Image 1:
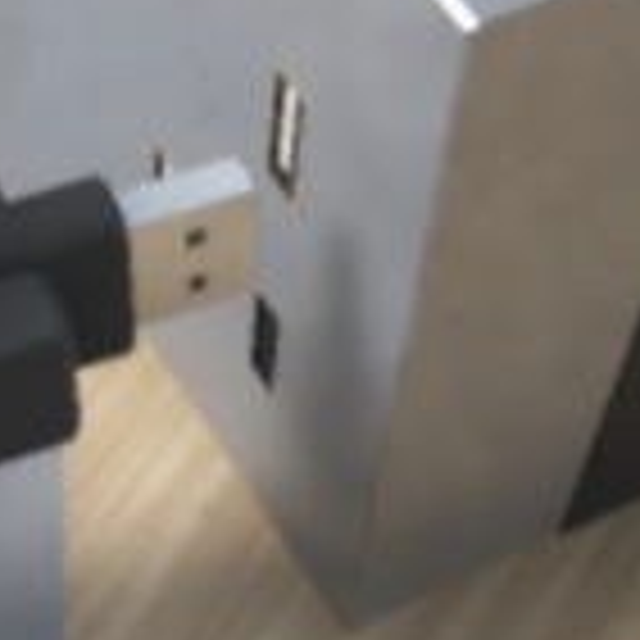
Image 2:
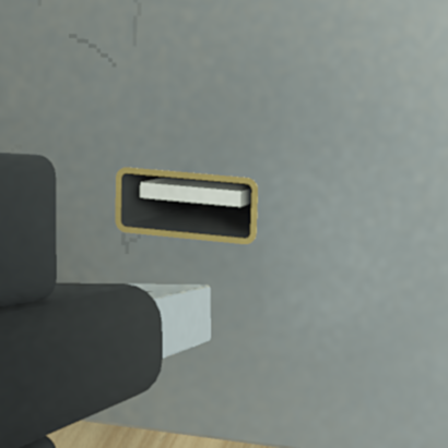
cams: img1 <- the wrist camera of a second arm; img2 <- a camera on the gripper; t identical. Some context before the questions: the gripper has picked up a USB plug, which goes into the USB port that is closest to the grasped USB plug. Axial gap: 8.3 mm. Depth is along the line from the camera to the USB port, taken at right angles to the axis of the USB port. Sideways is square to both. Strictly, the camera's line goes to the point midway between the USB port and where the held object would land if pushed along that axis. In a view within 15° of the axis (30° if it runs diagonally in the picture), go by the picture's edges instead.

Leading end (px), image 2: (142, 311)
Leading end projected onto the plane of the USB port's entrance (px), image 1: (328, 190)
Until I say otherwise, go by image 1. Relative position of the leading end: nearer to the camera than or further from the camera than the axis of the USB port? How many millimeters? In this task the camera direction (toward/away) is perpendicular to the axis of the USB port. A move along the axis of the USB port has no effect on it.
Nearer, 5.1 mm
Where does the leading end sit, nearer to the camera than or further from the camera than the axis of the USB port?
Nearer
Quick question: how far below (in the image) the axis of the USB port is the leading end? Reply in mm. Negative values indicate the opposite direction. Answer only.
5.5
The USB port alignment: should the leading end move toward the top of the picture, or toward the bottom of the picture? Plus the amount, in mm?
Up, 5.5 mm
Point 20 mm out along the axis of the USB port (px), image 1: (88, 218)
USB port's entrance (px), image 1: (285, 138)
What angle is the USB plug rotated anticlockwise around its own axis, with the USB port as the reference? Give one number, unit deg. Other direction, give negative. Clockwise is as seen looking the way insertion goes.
5
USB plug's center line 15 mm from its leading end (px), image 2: (17, 344)
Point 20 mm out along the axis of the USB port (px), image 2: (43, 246)
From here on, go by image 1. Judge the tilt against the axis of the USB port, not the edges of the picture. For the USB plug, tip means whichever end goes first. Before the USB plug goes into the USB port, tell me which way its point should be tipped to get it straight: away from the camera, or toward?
Away
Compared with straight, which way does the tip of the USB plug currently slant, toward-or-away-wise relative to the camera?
Toward the camera
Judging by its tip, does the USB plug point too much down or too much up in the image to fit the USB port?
down
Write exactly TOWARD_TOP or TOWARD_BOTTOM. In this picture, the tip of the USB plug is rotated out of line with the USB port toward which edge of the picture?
TOWARD_BOTTOM
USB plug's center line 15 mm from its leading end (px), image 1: (86, 275)
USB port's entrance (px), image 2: (185, 205)
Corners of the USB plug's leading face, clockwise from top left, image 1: (236, 154), (257, 188), (256, 291), (237, 257)
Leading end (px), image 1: (247, 224)
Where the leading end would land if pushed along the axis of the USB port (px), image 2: (190, 287)
